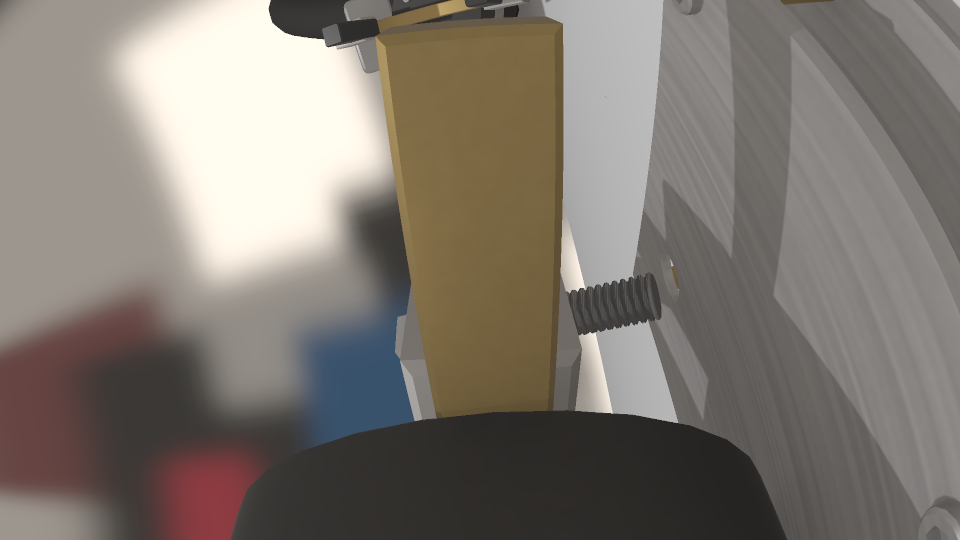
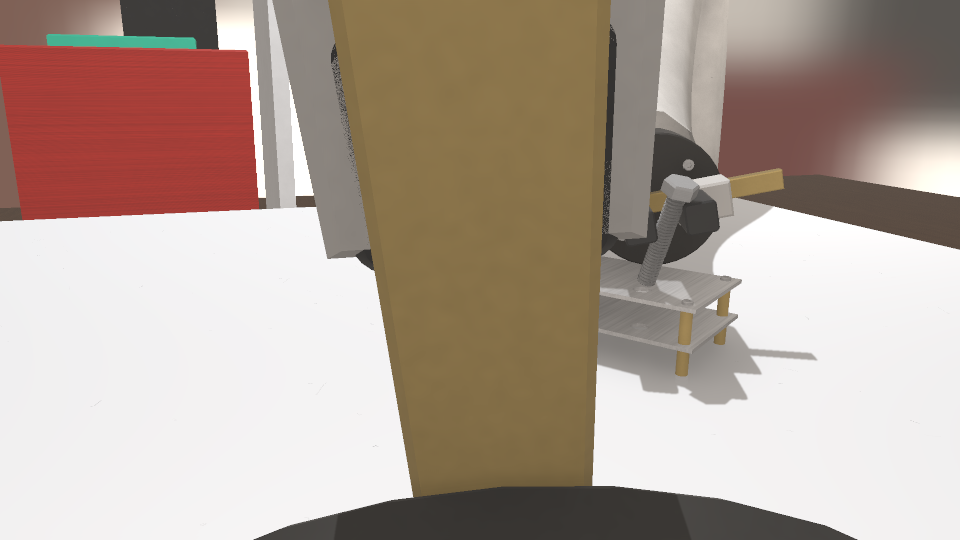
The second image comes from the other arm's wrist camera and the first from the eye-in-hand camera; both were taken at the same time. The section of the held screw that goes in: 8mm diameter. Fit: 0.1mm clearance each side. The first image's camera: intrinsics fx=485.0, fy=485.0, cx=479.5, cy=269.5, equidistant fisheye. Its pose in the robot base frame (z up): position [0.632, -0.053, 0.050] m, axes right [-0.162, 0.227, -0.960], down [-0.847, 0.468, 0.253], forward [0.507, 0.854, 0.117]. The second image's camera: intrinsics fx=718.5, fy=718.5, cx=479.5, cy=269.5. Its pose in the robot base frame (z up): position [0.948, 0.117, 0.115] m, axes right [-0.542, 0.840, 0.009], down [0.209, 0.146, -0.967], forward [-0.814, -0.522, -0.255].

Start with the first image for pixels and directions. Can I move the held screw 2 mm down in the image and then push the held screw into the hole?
No. That move goes the wrong way. Swing the held screw's tail end 3 degrees down in the image and 21 degrees toward the camera, pivoting on its tip. Move the held screw 2 mm up in the image. Then guide it straight in.
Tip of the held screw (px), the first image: (656, 295)
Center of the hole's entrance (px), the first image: (669, 276)
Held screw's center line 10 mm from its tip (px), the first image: (597, 308)
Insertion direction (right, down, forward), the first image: [0.96, -0.25, -0.12]
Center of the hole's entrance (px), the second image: (642, 289)
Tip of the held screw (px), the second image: (645, 281)
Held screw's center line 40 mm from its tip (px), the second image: (676, 199)
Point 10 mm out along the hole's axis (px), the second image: (643, 266)
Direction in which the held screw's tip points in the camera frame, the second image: [-0.17, 0.81, 0.55]
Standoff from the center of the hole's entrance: 3 mm
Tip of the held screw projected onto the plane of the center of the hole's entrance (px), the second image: (645, 288)
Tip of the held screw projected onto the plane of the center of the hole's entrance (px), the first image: (674, 290)
